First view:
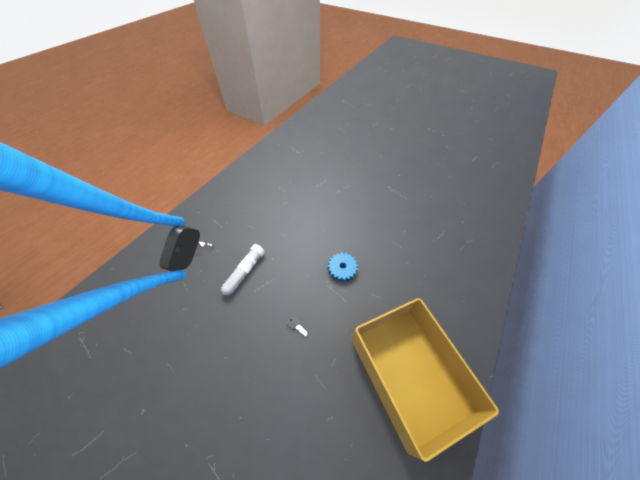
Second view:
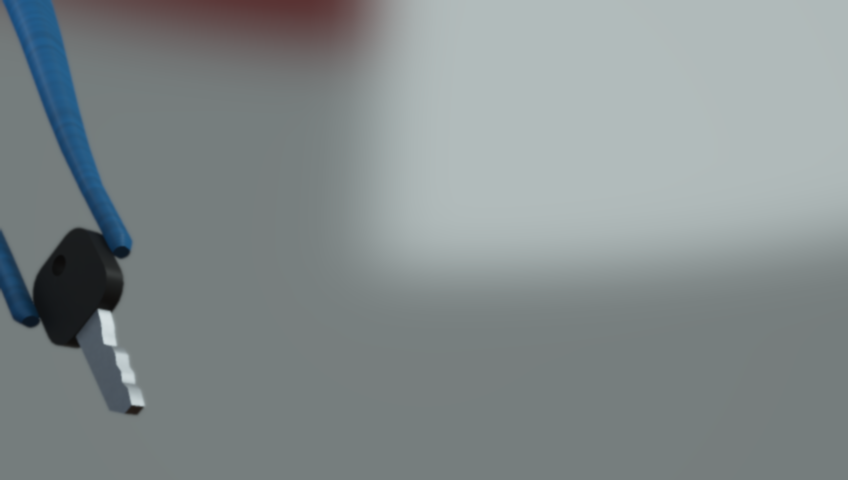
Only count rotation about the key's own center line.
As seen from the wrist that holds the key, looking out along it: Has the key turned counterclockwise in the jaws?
no
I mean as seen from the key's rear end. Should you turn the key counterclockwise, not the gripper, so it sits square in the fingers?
yes
